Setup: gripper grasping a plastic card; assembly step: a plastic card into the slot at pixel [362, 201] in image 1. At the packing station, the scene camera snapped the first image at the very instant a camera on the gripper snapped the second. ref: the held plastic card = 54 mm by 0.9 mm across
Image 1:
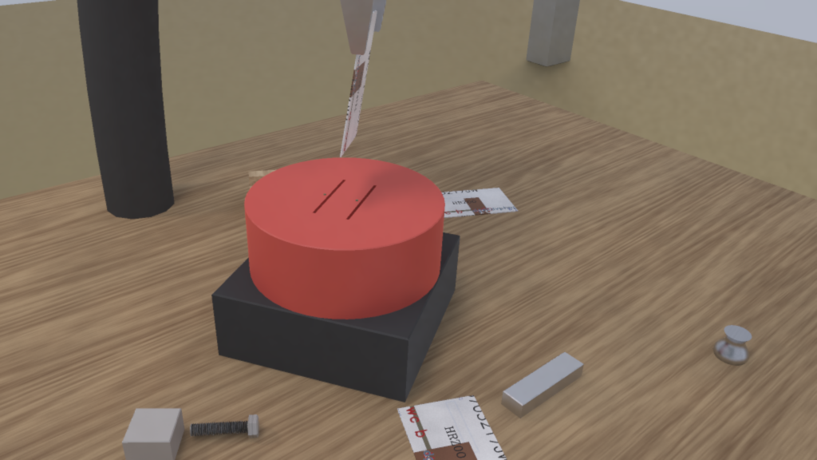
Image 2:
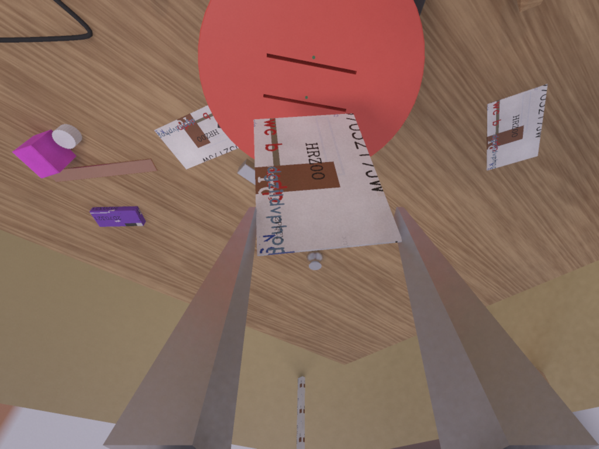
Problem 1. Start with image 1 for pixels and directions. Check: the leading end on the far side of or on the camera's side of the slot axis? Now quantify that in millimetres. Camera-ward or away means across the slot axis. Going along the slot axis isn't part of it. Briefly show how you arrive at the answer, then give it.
Image 1: leading end at [348, 145], slot at [362, 201]
Image 2: leading end at [304, 116], slot at [305, 103]
Let g be the gap along the axis, d the offset away from image 1's camera, and s the offset to the right in image 1
s ≈ -9.4 mm
In image 1 it looks 37.0 mm out along the axis: 0.89 g + 0.46 d + 0.01 s = 37.0
In image 2 it looks -0.6 mm across the axis (right is positive): 0.98 d + 0.19 s = -0.6
Solving: g = 41.1 mm, d = 1.2 mm
Answer: 1.2 mm to the far side
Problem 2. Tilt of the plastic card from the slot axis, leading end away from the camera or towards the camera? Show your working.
If it were straight, the plastic card would be seen about 67° from end-on
It's seen about 73° from end-on
Its rear end leans 73 - 67 = 6° away from the camera, so its leading end points towards the camera
Answer: towards
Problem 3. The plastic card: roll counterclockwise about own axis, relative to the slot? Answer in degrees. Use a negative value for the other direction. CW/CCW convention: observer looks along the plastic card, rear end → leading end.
10
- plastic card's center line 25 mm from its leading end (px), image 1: [354, 109]
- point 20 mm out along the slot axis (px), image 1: [362, 175]
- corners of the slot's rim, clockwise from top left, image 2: [263, 93], [346, 108], [345, 111], [263, 97]
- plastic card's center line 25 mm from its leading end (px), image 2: [310, 145]
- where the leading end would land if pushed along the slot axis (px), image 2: [304, 88]
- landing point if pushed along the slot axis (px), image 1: [348, 200]
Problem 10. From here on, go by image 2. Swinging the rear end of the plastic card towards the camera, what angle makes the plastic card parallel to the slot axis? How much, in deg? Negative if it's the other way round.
8
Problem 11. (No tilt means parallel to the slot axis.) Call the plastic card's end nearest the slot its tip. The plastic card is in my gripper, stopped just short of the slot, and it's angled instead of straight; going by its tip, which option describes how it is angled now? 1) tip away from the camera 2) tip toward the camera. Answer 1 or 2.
2
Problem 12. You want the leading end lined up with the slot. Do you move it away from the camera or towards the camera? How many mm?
9.5 mm away
